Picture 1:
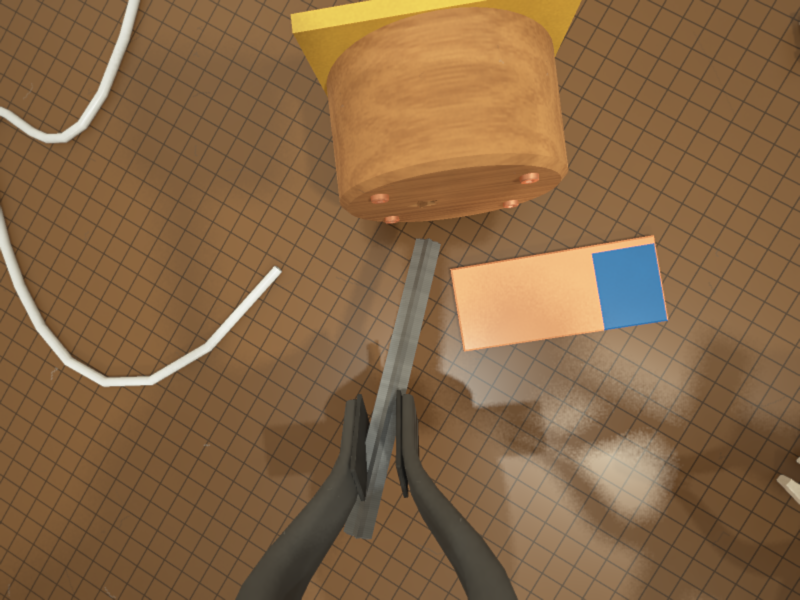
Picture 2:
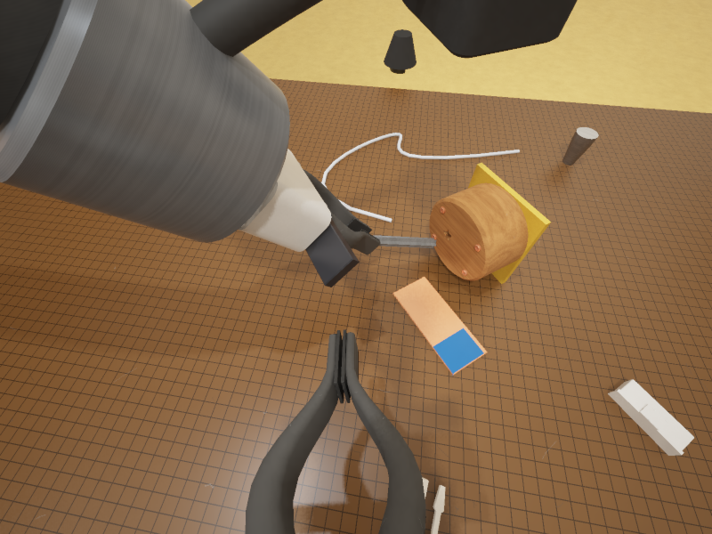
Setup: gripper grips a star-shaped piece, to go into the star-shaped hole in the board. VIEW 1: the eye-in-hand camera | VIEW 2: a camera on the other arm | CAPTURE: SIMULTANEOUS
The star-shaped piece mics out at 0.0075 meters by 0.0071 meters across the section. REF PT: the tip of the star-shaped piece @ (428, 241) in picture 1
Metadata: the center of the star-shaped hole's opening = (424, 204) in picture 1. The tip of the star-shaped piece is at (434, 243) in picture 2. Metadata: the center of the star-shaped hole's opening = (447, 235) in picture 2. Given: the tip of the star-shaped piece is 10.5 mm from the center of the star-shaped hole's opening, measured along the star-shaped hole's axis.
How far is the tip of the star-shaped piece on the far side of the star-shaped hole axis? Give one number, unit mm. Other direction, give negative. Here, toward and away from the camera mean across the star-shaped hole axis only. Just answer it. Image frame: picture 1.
+3
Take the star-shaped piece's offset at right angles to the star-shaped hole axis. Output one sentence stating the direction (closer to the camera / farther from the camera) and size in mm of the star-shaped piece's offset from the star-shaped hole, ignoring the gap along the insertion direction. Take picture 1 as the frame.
The star-shaped piece is 3 mm farther from the camera.
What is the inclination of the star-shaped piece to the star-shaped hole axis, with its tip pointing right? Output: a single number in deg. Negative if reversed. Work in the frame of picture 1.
+19.0
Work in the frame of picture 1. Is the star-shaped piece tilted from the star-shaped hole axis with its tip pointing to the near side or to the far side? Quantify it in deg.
Far side, 14.4°
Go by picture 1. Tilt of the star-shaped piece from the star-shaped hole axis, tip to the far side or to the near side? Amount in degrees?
Far side, 14.4°
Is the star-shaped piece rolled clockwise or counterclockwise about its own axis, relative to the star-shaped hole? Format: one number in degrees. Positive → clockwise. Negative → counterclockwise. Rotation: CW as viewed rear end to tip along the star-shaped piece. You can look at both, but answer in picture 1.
+21.1
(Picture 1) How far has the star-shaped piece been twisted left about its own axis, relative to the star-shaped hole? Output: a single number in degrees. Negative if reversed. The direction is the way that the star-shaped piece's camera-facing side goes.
-21.1
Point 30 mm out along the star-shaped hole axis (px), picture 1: (436, 306)
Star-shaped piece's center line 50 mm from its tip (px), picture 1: (388, 408)
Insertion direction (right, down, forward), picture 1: [-0.11, -0.99, 0.02]
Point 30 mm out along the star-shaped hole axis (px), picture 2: (413, 250)
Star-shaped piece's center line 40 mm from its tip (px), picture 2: (384, 240)
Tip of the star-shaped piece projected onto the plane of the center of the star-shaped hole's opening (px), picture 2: (446, 237)
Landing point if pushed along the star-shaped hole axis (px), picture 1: (424, 206)
